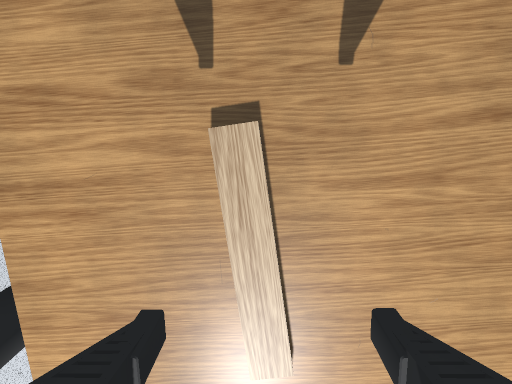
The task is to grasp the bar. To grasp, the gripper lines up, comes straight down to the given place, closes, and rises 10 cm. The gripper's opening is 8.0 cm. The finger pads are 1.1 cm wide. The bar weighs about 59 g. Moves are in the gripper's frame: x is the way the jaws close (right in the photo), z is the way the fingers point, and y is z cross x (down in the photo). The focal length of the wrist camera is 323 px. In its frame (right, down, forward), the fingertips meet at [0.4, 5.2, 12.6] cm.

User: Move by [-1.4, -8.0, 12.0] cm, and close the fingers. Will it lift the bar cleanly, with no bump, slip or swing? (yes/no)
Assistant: yes

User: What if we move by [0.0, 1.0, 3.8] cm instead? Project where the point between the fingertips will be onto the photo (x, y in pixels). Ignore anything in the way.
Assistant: [266, 297]

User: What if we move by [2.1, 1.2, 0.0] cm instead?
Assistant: [321, 352]

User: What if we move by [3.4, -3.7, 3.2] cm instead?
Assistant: [339, 210]

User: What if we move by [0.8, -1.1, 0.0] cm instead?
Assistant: [288, 298]

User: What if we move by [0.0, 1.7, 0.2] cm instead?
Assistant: [267, 358]

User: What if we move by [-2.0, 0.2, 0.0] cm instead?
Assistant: [215, 329]

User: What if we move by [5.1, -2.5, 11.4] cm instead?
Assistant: [335, 199]

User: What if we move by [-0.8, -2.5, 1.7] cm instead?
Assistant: [247, 247]
